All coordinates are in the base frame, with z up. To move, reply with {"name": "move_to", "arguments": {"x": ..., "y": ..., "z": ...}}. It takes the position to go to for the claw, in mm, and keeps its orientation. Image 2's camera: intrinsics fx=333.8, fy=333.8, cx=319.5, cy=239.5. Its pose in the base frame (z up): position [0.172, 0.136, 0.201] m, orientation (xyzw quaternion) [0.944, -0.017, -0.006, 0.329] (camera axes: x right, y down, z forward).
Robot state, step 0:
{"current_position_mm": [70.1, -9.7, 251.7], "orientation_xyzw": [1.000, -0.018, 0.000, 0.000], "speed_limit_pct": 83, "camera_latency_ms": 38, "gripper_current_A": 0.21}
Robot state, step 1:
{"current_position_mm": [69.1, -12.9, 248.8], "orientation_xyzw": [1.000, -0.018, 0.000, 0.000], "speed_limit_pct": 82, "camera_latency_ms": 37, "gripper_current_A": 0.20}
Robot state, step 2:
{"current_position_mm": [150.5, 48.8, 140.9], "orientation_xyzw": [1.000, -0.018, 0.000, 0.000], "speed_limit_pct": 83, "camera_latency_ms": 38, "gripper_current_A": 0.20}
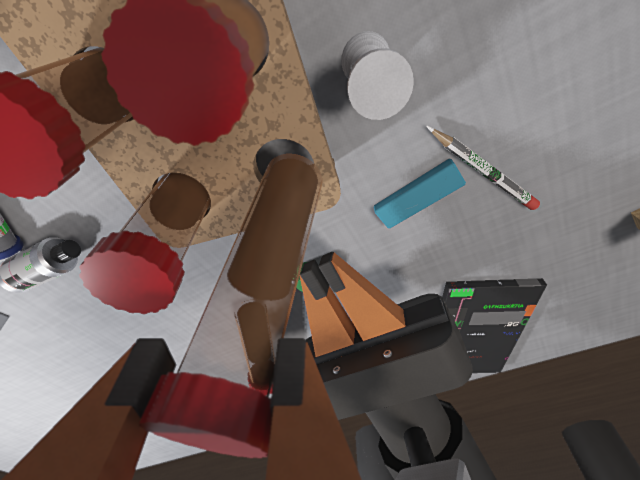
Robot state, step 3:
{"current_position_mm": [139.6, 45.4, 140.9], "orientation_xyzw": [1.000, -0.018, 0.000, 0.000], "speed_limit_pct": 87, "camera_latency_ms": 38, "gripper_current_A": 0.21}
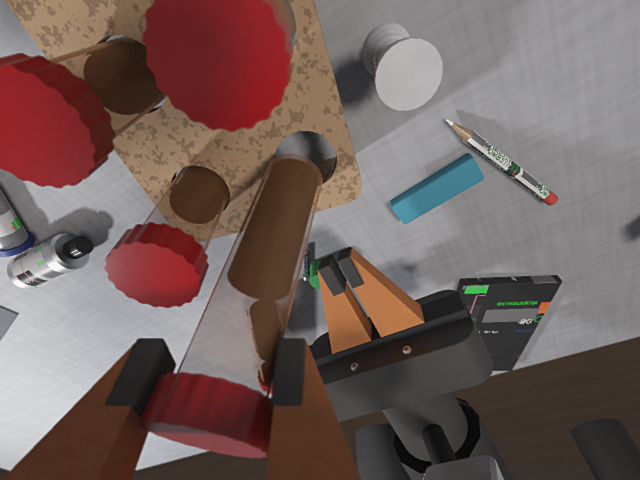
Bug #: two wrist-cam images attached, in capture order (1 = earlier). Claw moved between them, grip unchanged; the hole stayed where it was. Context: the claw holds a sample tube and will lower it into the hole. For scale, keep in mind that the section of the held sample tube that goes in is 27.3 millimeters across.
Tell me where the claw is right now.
[139.6, 45.4, 140.9]
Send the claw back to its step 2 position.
{"name": "move_to", "arguments": {"x": 150.5, "y": 48.8, "z": 140.9}}
